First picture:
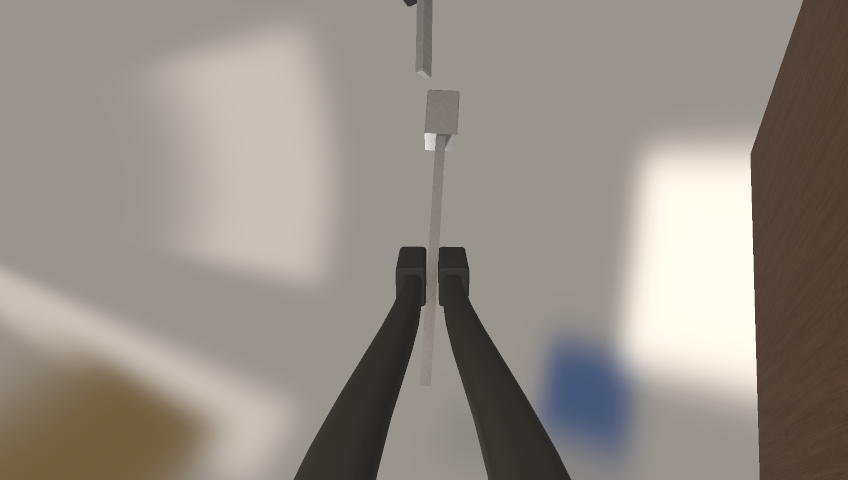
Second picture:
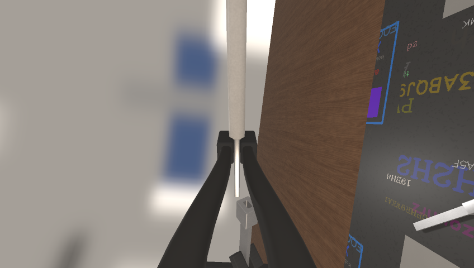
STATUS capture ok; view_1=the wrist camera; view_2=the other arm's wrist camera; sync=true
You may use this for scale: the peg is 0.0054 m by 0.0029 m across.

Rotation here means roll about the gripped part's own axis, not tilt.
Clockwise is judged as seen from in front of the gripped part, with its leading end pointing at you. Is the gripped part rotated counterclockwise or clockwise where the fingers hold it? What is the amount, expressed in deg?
0°
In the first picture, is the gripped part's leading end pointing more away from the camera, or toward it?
Away
